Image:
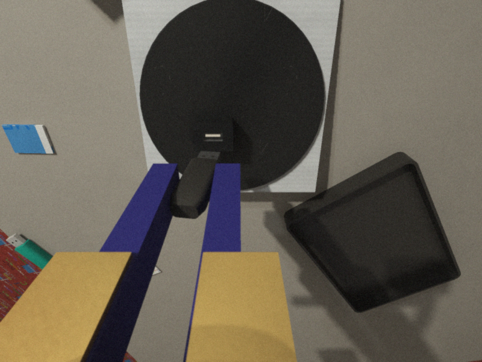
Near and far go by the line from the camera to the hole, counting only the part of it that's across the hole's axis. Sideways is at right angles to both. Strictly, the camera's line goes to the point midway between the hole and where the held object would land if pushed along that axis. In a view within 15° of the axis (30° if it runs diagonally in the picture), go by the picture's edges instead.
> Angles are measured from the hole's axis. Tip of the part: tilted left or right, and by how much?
Right by 3°

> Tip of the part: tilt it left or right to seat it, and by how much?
Left by 3°

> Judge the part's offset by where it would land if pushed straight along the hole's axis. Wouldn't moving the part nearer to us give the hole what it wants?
Yes

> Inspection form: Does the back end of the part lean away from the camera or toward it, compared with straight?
The back end leans 15° away from the camera.

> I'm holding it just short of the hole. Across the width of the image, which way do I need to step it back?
To the left.

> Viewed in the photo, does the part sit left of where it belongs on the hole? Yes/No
No
